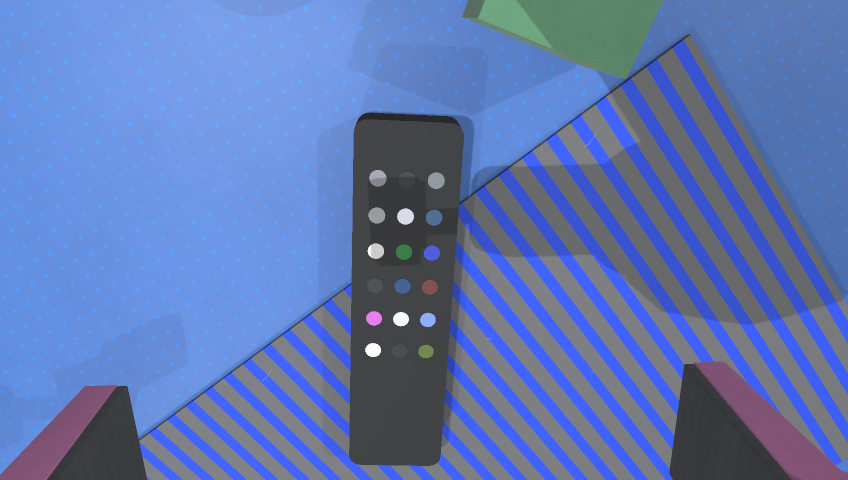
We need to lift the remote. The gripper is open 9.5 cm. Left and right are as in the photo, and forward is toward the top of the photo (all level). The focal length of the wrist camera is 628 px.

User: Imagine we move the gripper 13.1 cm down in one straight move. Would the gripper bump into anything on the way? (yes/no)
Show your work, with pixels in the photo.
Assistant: Path of the gripper's tip: (411, 430) to (404, 211)
Height above the table: 17.6 cm to 4.5 cm
Nothing is in the way.
Answer: no

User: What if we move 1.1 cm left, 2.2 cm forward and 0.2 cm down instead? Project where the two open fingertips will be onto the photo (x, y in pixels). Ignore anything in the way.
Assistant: (58, 325) and (625, 304)
